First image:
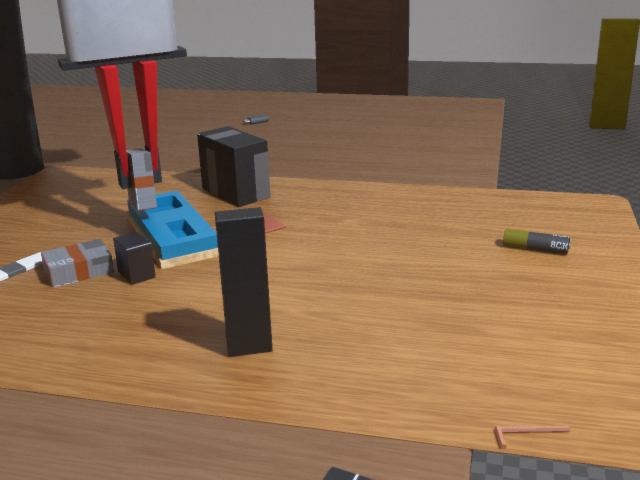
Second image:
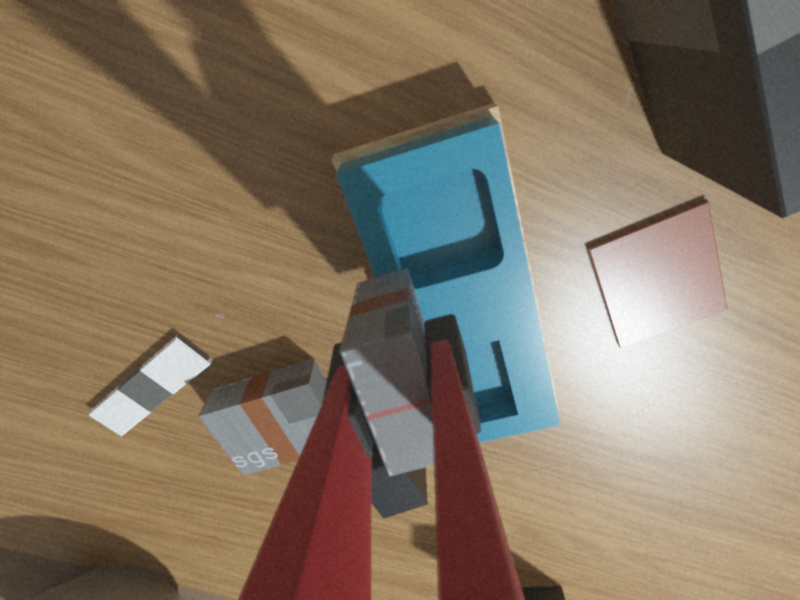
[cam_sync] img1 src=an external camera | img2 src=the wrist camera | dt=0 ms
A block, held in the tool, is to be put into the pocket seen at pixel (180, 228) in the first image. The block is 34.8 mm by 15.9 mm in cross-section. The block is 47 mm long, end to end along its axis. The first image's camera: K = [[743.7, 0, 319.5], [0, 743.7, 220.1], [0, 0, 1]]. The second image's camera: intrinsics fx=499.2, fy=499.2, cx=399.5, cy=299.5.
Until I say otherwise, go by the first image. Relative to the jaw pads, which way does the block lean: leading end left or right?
left
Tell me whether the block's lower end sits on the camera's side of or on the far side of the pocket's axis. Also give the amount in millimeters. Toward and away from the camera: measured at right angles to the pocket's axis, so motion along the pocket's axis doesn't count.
34 mm to the far side
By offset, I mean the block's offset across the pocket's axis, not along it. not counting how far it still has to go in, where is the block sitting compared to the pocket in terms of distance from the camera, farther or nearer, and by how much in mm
farther, 34 mm
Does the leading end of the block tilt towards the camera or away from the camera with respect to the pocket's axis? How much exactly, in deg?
10° towards
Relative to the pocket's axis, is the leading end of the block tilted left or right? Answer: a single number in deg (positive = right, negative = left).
-1
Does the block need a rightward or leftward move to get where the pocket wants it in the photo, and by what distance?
Rightward, 29 mm
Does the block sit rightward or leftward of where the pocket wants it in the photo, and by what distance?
Leftward, 29 mm
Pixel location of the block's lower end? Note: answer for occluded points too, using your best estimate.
[142, 205]
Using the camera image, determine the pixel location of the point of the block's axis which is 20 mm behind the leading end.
[140, 182]
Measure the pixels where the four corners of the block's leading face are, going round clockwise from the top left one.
[129, 203], [147, 201], [156, 208], [138, 210]
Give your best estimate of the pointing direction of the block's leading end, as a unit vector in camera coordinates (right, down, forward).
[0.06, 0.97, 0.24]
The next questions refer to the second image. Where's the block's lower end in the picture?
[399, 325]
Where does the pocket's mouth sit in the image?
[486, 384]
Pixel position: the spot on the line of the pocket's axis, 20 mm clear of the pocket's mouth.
[495, 424]
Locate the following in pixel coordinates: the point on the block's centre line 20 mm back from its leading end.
[399, 354]
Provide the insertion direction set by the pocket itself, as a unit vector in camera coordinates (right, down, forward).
[0.00, -0.50, 0.87]
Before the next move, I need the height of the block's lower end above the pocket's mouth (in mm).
10
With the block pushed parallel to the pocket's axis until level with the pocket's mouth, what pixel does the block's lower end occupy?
[399, 309]
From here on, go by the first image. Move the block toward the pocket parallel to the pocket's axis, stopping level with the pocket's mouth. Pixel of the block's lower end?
[144, 216]
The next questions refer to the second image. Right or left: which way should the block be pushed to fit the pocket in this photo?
It should be pushed to the right.
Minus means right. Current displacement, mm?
26 mm
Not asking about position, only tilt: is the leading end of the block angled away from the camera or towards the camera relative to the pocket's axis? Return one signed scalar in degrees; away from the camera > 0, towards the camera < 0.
10
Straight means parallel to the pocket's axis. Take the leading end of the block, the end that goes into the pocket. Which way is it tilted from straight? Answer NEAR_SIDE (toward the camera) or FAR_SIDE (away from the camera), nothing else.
FAR_SIDE
